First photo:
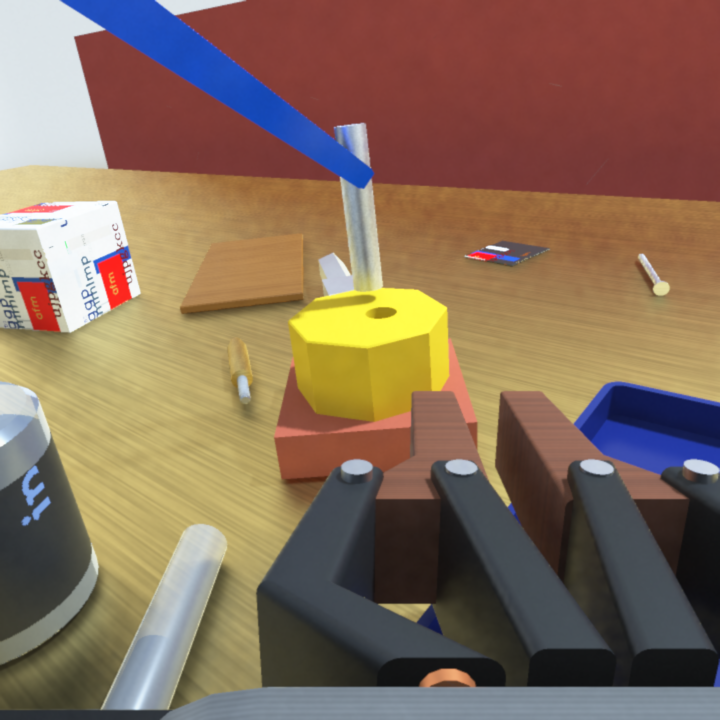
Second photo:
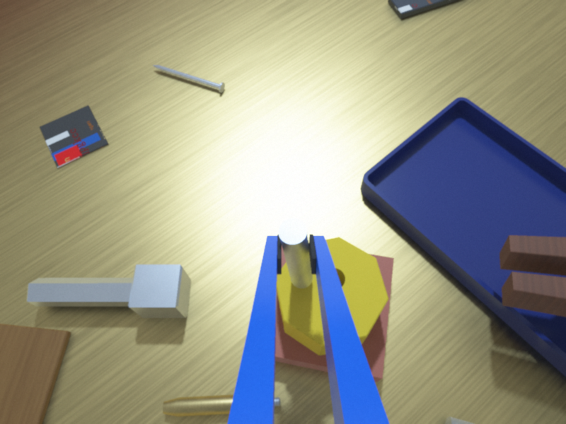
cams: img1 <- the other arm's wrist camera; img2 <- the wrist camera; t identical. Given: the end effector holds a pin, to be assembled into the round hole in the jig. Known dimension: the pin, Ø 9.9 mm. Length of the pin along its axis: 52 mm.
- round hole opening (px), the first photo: (381, 312)
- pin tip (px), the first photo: (368, 287)
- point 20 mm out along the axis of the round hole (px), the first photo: (376, 252)
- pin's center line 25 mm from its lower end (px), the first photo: (359, 213)
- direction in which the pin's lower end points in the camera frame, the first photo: [0.12, 0.92, 0.38]
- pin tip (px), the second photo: (301, 277)
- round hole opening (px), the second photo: (333, 278)
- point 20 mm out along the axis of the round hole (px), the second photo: (337, 263)
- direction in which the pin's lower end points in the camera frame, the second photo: [0.10, 0.44, 0.89]
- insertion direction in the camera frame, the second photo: [0.03, 0.45, 0.89]
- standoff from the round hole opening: 4 mm
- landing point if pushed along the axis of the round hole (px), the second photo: (301, 280)
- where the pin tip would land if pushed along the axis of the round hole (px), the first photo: (369, 298)
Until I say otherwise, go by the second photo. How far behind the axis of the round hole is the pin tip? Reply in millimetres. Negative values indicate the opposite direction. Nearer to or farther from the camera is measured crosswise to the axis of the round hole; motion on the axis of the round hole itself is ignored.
-3
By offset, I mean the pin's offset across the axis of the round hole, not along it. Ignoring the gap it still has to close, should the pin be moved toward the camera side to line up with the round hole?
No
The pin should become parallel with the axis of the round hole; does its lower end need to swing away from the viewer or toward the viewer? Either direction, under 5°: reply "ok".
ok
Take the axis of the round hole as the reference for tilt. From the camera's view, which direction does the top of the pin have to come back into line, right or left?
Right
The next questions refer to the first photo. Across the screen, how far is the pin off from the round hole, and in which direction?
3 mm to the left
